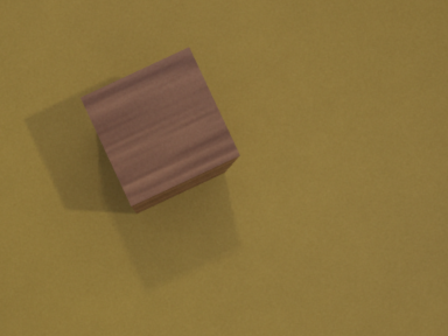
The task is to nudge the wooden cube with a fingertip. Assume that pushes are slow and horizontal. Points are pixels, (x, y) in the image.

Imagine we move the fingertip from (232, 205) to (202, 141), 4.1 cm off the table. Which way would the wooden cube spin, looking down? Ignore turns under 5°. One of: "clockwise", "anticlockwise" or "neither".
anticlockwise
